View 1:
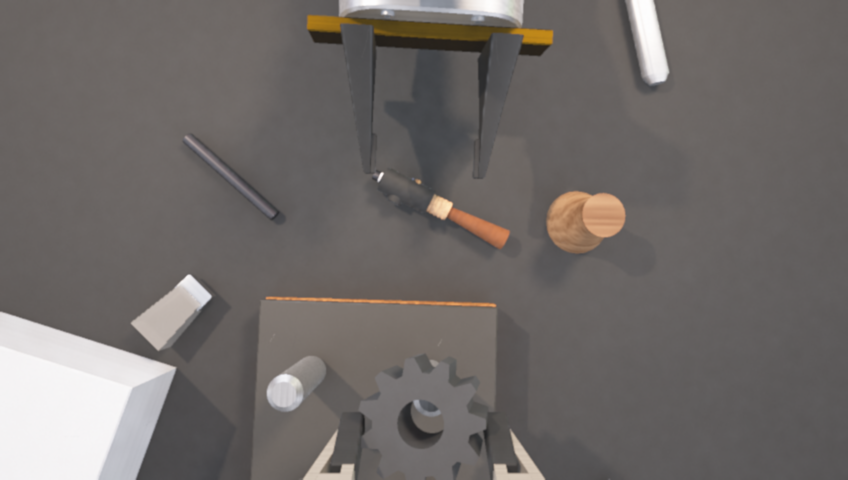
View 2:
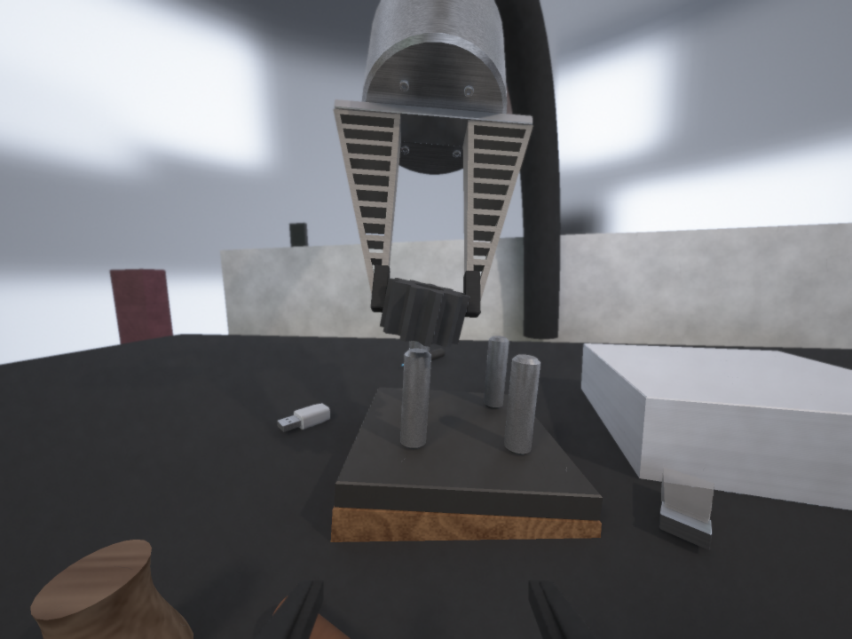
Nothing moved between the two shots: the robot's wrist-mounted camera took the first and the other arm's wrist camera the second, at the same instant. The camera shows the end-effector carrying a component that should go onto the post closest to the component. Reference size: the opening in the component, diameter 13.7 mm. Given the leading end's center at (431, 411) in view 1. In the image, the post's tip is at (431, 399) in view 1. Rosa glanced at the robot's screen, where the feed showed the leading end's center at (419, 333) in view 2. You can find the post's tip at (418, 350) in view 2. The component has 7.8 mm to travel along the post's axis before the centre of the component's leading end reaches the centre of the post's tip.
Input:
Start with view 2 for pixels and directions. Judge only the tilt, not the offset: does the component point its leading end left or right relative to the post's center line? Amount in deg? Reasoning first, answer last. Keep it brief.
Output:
Leading end at (419, 333)
20 mm back along its center line: (428, 292)
If it were straight, that would be at (421, 291)
The difference has a component of 6.8 px right
At about 2.16 px/mm, that's 6.8 / 2.16 = 3.1 mm
Its rear end leans asin(3.1 / 20) = 9° that way, so its leading end points left
Answer: 9° left
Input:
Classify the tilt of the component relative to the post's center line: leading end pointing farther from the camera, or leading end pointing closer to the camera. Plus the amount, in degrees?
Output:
5° farther
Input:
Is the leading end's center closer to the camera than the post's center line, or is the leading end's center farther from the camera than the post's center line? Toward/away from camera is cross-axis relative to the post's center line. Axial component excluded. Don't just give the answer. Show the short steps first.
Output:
View 2: leading end at (419, 333), post at (418, 350)
View 1: leading end at (431, 411), post at (431, 399)
Let g be the gap along the axis, d the offset away from view 2's camera, and s the offset to the right in view 2
s ≈ 0.0 mm
In view 2 it looks 8.1 mm out along the axis: 0.97 g + 0.23 d = 8.1
In view 1 it looks 3.8 mm out along the axis: 0.23 g + 0.97 d - 0.08 s = 3.8
Solving: g = 7.9 mm, d = 2.1 mm
Answer: farther
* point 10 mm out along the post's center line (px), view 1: (431, 406)
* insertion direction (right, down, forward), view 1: [0.00, 0.07, 1.00]
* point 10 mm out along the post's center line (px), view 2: (419, 329)
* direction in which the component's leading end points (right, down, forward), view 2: [-0.22, 0.96, 0.20]
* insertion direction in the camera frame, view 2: [-0.06, 0.99, 0.12]
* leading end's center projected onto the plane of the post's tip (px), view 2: (418, 349)
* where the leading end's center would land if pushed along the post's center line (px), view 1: (431, 405)
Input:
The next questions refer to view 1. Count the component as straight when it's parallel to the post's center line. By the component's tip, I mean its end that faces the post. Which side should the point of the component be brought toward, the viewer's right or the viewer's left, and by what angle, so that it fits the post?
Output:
The viewer's left, 9°
